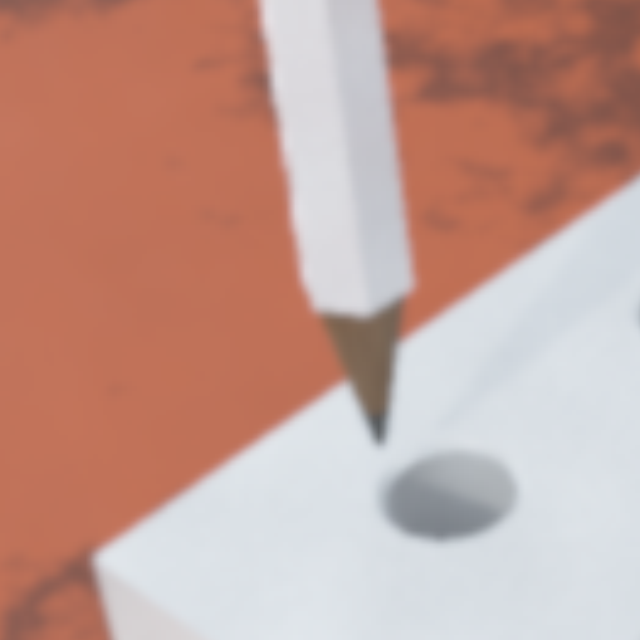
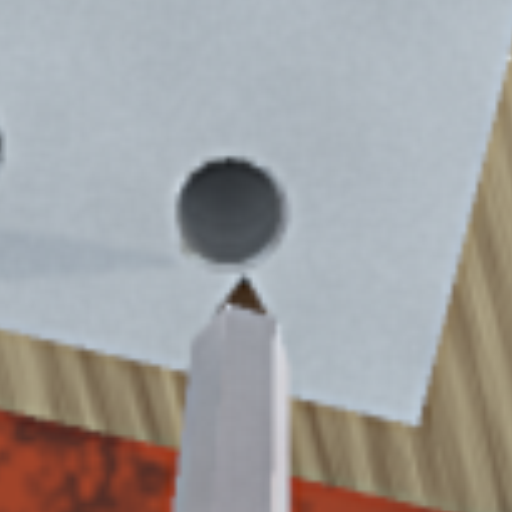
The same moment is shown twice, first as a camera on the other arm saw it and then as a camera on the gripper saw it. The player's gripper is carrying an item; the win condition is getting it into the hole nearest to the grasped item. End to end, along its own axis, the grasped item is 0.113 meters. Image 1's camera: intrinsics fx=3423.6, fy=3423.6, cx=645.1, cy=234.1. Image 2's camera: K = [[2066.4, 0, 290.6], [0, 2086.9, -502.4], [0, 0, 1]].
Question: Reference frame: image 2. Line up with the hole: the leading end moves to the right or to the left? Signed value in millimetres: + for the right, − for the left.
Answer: -1.2

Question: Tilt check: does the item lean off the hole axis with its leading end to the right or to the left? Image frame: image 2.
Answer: right

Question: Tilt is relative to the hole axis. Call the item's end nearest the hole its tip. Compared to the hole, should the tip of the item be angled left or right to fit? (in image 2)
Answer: Left.

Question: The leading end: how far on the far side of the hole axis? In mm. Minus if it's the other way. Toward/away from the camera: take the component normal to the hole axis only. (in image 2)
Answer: 4.4

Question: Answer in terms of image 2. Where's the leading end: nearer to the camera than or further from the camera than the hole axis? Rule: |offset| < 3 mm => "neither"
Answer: further
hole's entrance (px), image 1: (450, 488)
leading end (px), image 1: (380, 443)
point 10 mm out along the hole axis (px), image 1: (433, 379)
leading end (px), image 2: (244, 281)
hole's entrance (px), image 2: (228, 213)
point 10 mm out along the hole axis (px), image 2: (229, 258)
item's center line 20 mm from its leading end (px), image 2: (238, 386)
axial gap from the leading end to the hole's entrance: 3.6 mm
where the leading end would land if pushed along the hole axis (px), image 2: (243, 264)
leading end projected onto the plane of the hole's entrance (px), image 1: (387, 481)

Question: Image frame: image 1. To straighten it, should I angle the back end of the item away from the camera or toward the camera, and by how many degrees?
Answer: Toward the camera, 2 degrees
